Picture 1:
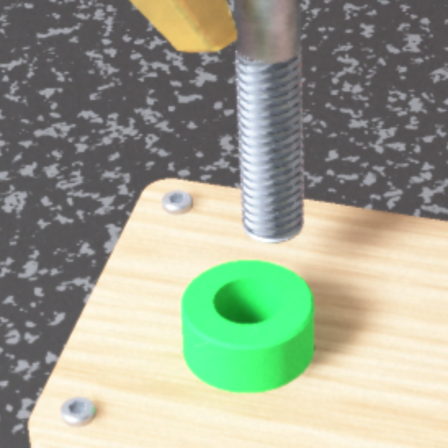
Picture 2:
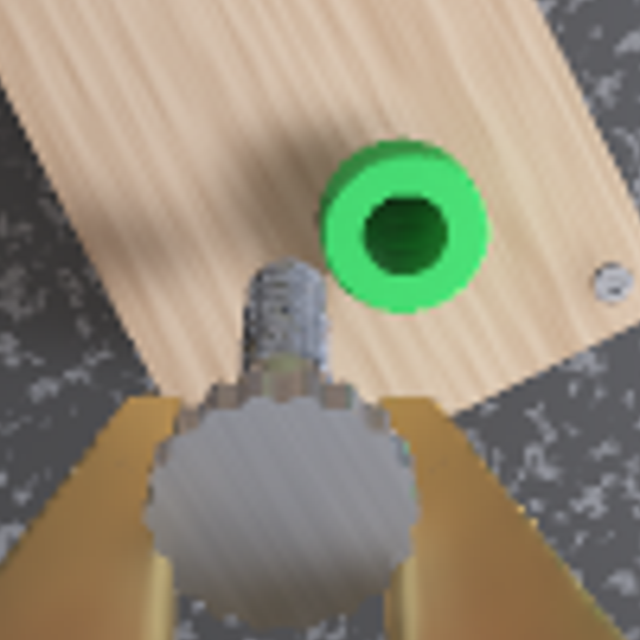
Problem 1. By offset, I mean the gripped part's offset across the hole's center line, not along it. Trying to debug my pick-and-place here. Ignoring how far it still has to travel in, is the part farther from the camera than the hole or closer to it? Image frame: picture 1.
Farther
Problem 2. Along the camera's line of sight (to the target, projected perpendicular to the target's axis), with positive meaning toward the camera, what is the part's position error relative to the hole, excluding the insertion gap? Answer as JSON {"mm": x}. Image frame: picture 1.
{"mm": -12.4}
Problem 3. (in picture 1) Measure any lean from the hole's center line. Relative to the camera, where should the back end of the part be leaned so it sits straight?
Toward the camera
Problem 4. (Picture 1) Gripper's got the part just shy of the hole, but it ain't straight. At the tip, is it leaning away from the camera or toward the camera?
Toward
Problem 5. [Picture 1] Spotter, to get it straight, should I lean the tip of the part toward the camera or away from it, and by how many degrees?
Away from the camera, 2°
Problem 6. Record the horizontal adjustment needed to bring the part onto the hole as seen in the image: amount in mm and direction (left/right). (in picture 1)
3.4 mm left
